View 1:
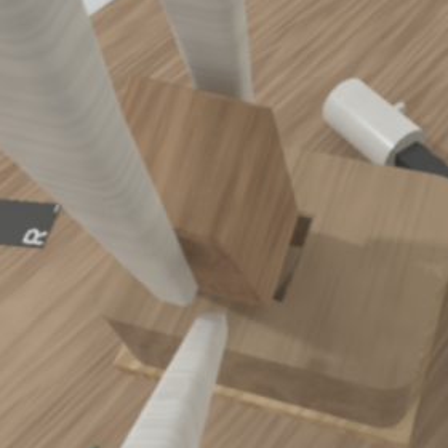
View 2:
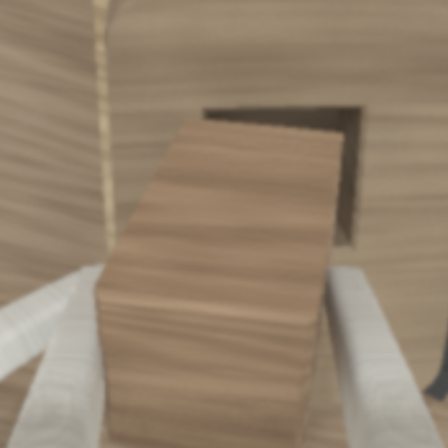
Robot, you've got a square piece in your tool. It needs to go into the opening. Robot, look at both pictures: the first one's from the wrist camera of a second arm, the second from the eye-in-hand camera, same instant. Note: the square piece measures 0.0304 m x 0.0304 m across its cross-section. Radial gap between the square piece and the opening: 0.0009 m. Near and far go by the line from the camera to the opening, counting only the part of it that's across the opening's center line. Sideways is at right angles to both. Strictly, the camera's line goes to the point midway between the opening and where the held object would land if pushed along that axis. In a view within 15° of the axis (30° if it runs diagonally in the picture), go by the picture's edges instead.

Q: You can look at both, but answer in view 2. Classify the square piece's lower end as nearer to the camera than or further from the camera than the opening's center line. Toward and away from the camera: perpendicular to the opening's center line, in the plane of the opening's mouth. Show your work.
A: View 2: tip at (261, 192), opening at (283, 183)
View 1: tip at (235, 248), opening at (248, 245)
Let g be the gap along the axis, d the offset away from view 2's camera, and s the offset to the right in view 2
s ≈ -4.9 mm
In view 2 it looks -0.5 mm out along the axis: 0.44 g + 0.9 d + 0.03 s = -0.5
In view 1 it looks -0.1 mm out along the axis: 0.61 g - 0.11 d + 0.78 s = -0.1
Solving: g = 5.5 mm, d = -3.1 mm
Final answer: nearer
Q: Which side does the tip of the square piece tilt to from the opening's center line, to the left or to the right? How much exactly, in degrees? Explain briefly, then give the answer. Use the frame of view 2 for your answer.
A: Tip at (261, 192)
50 mm back along its center line: (213, 349)
If it were straight, that would be at (318, 330)
The difference has a component of 104.2 px to the left
At about 6.66 px/mm, that's 104.2 / 6.66 = 15.6 mm
Its rear end leans asin(15.6 / 50) = 18° that way, so its tip points to the right
Final answer: 18 deg right
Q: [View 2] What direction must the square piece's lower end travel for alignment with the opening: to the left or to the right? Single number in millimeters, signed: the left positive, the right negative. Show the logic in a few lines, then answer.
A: Tip at (261, 192), opening at (283, 183)
Gap along the axis ≈ 5.6 mm
Pushed straight in, it lands at (256, 181)
Its miss has a component of 23.7 px to the left
Scale that way ≈ 4.81 px/mm
Offset = 23.7 / 4.81 = 4.9 mm
Final answer: -4.9
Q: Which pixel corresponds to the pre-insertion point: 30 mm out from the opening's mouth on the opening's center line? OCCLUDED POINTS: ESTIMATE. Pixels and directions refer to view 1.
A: (229, 177)
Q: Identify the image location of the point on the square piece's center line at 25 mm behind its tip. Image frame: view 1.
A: (216, 218)
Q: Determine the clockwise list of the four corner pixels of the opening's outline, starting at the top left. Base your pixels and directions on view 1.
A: (219, 196), (312, 216), (280, 299), (180, 275)
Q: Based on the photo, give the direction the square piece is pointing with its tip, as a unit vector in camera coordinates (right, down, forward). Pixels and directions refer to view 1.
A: [0.05, 0.17, 0.98]
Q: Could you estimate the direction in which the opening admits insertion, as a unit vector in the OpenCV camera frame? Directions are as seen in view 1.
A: [0.05, 0.47, 0.88]
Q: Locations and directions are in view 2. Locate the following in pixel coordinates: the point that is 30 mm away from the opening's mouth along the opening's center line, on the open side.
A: (316, 251)
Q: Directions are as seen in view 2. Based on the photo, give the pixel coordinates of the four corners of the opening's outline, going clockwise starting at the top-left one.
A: (207, 112), (363, 109), (351, 248), (207, 255)
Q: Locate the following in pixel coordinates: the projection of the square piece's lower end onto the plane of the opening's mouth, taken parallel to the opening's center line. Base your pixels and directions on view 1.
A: (239, 259)
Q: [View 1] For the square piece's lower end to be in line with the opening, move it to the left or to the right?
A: right
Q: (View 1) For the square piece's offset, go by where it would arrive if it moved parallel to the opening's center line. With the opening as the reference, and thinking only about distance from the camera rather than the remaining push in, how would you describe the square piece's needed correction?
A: Further from the camera
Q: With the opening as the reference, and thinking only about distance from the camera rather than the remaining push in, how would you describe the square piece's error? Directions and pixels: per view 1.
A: Closer to the camera than the target
